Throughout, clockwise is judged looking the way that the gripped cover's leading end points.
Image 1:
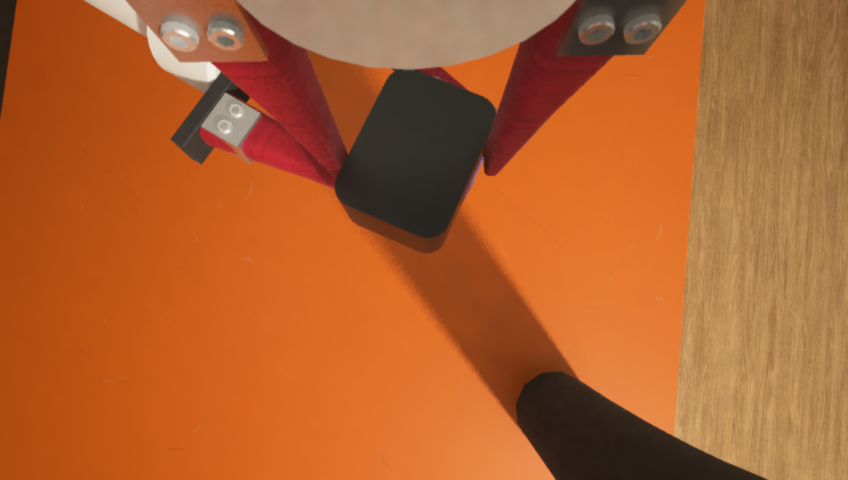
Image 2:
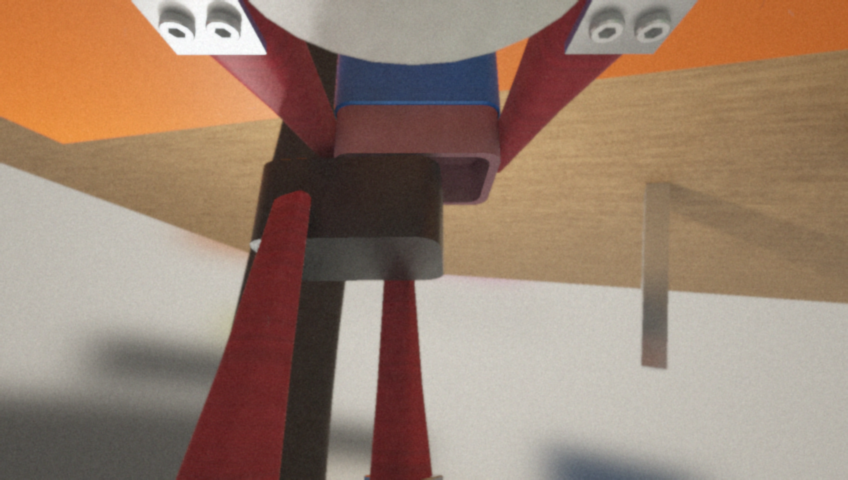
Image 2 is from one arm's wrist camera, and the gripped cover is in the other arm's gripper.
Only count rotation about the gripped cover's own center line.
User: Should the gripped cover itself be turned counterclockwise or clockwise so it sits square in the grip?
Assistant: Counterclockwise
